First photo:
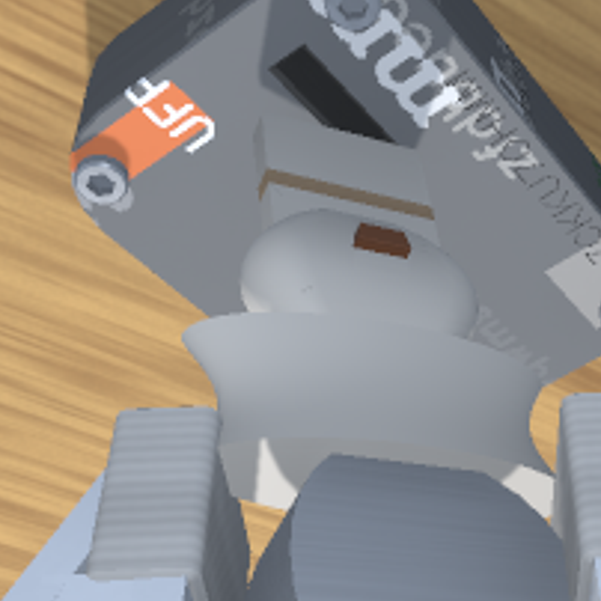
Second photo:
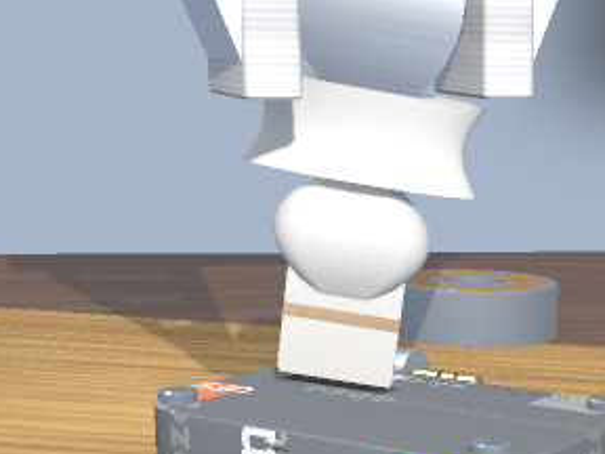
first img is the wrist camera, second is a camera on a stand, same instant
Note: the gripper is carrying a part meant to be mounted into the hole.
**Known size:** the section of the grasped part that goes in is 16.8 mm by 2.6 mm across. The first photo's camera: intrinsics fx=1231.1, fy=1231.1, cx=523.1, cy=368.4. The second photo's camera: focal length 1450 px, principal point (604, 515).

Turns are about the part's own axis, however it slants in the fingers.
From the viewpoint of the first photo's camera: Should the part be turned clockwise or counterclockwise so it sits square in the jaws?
counterclockwise
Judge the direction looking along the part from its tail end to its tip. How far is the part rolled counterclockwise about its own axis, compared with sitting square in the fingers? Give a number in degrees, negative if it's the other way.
-25
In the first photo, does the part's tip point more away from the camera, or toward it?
away
